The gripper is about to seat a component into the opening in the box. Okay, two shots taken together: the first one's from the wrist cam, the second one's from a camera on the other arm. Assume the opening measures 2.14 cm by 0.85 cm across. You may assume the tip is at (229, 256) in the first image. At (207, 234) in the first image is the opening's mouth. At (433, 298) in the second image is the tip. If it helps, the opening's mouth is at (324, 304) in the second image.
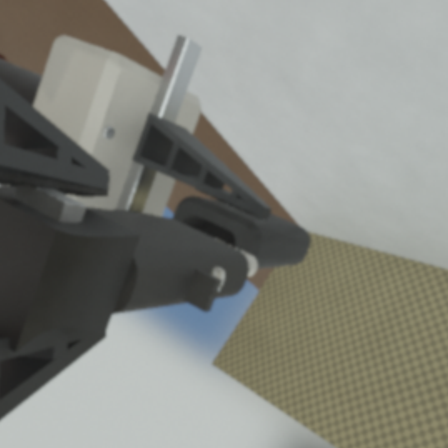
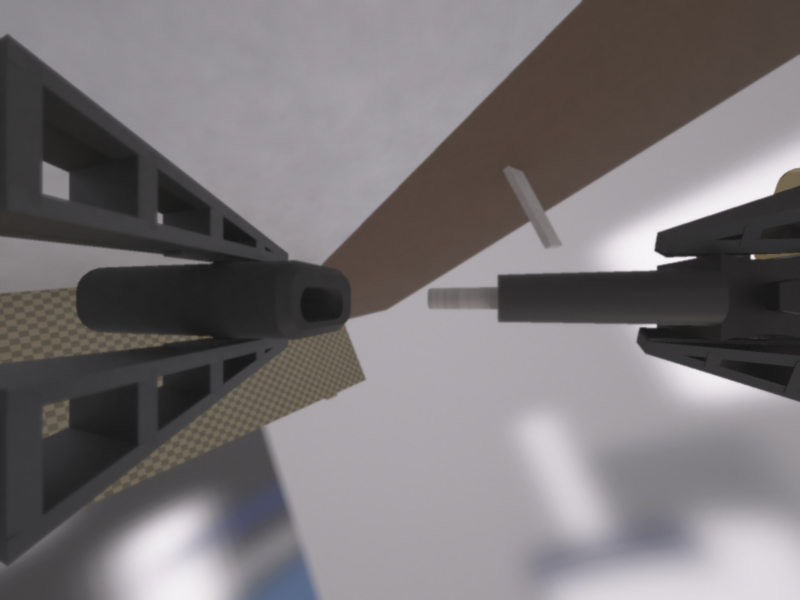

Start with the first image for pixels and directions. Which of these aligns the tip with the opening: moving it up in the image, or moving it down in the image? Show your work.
Tip at (229, 256), opening at (207, 234)
Gap along the axis ≈ 24.4 mm
Pushed straight in, it lands at (261, 254)
Its miss has a component of 20.0 px down in the image
Scale that way ≈ 3.04 px/mm
Offset = 20.0 / 3.04 = 6.6 mm
Final answer: Up
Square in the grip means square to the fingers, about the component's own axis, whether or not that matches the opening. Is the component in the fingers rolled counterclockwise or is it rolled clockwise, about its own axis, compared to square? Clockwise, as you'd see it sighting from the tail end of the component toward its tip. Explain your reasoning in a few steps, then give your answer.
Across its tip, its midline runs from (225, 265) to (233, 246)
Square in the fingers, that would run from (229, 266) to (229, 246)
So it's rolled about 22° clockwise
Final answer: Clockwise
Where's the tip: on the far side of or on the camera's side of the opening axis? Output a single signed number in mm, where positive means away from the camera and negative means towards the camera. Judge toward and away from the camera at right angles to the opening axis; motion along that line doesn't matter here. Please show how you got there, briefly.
The first image: tip at (229, 256), opening at (207, 234)
The second image: tip at (433, 298), opening at (324, 304)
Let g be the gap along the axis, d the offset away from the first image's camera, and s the offset downward in the first image
s ≈ 6.6 mm
In the first image it looks -6.2 mm out along the axis: 0.46 g + 0.89 d - 0.04 s = -6.2
In the second image it looks 31.2 mm out along the axis: 0.88 g - 0.44 d + 0.19 s = 31.2
Solving: g = 24.4 mm, d = -19.3 mm
Final answer: -19.3
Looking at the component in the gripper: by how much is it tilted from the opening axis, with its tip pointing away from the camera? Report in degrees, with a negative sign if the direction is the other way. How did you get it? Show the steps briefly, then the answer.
If it were straight, the component would be seen about 25° from end-on
It's seen about 27° from end-on
Its tail end leans 27 - 25 = 2° away from the camera, so its tip points towards the camera
Final answer: -2
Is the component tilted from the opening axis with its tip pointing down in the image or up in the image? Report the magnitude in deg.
Down, 1 degree
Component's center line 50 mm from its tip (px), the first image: (106, 255)
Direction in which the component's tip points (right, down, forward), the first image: [0.37, 0.02, 0.93]
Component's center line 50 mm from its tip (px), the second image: (634, 297)
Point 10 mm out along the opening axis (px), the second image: (361, 304)
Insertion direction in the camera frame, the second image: [-0.97, 0.00, 0.26]
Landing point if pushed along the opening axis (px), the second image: (356, 298)
